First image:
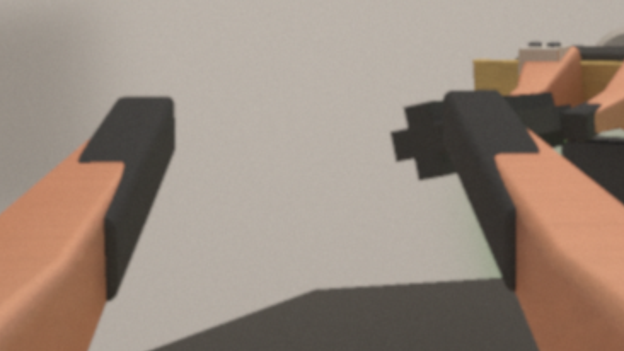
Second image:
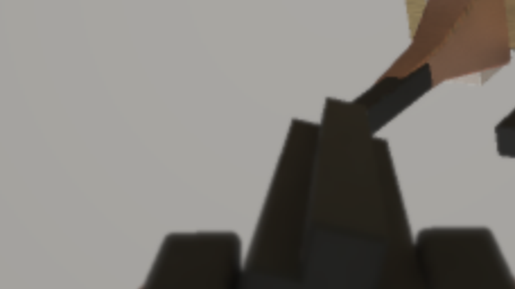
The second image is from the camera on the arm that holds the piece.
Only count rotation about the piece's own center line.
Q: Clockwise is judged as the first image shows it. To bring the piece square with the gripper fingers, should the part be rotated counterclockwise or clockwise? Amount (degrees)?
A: 13.8 degrees clockwise
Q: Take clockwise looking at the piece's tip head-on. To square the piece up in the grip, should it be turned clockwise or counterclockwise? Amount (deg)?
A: 13.8 degrees clockwise
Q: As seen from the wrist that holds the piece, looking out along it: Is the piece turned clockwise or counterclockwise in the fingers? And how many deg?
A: 13.8 degrees clockwise
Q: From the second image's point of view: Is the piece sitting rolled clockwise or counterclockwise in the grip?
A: Clockwise
